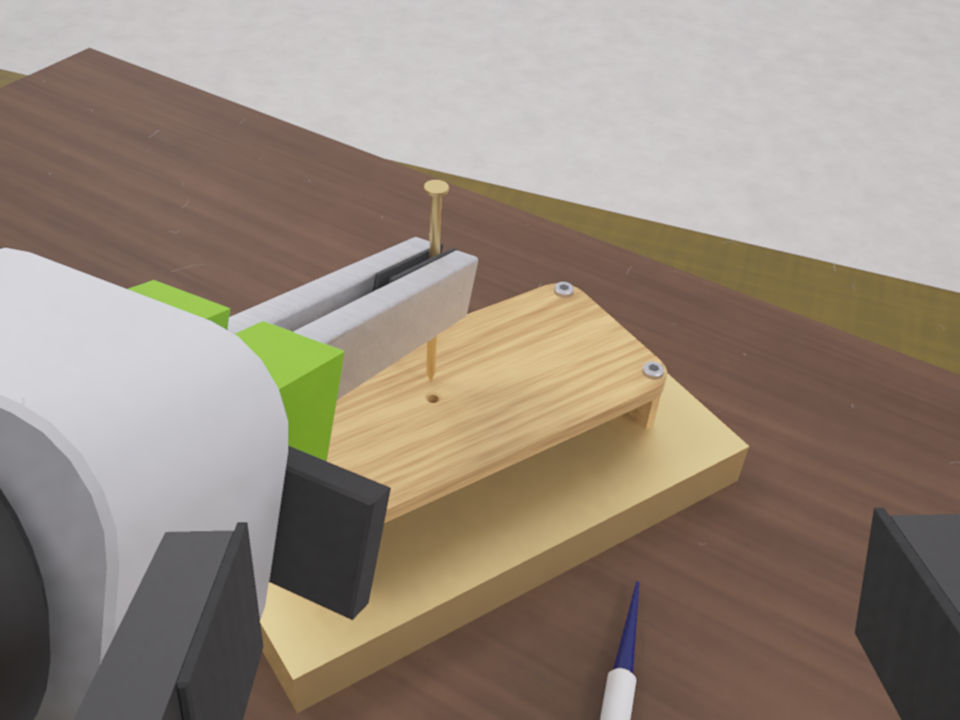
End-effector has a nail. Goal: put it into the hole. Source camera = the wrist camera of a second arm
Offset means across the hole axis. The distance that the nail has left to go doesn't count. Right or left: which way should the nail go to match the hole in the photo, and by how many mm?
Right, 0.8 mm

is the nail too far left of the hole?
yes

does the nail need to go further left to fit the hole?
no

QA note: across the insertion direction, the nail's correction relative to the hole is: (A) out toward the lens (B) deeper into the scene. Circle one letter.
A

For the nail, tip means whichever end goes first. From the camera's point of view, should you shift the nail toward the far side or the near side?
The near side

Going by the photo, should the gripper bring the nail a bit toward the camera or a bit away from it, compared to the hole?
A bit toward the camera, 6.2 mm.
